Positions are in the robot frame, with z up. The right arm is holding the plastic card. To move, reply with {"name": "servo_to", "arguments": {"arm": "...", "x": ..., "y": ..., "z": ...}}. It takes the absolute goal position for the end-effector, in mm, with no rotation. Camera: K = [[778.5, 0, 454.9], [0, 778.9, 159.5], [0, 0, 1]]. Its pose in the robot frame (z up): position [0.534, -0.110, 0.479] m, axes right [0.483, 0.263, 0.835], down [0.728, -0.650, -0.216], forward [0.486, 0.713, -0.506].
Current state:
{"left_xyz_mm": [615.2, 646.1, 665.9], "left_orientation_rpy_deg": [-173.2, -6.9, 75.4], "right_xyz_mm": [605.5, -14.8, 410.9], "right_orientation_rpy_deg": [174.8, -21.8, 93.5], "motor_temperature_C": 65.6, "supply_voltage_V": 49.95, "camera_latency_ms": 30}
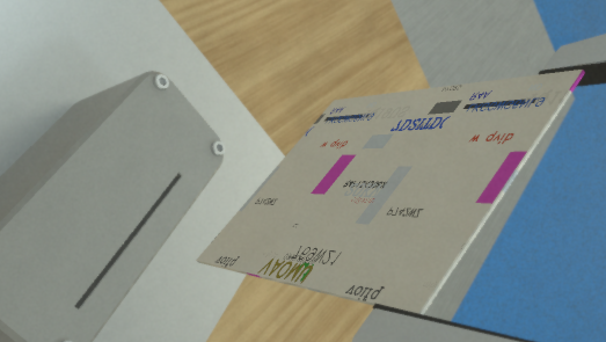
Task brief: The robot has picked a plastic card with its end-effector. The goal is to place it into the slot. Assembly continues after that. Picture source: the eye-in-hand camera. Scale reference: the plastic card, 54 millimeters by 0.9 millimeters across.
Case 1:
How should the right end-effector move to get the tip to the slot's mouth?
{"name": "servo_to", "arguments": {"arm": "right", "x": 613.0, "y": -13.2, "z": 346.9}}

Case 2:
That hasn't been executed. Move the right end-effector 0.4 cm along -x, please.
{"name": "servo_to", "arguments": {"arm": "right", "x": 601.5, "y": -14.8, "z": 410.9}}
